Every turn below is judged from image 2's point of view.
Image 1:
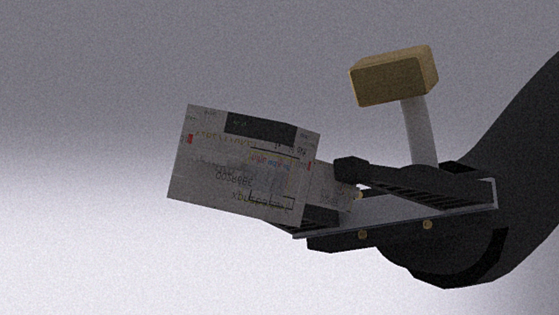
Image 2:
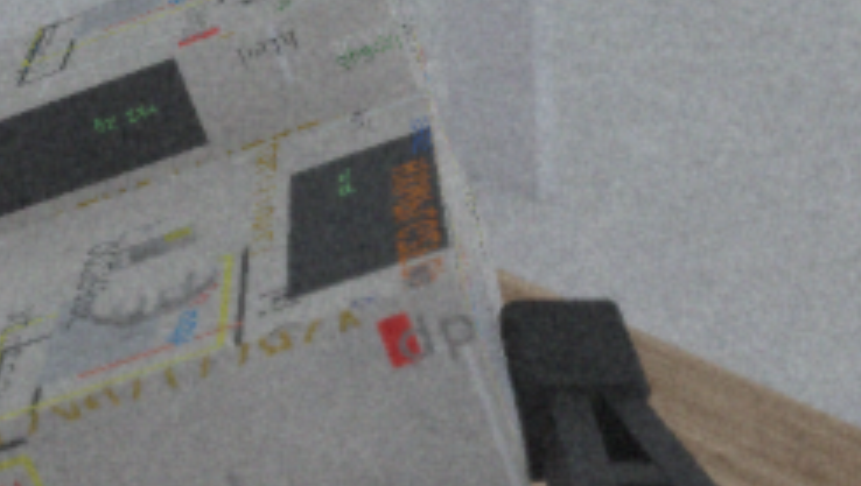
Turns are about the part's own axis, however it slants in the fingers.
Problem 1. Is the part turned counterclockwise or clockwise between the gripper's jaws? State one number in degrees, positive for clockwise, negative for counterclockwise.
-20
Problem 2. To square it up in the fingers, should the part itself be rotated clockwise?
yes
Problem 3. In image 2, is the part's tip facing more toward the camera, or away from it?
away
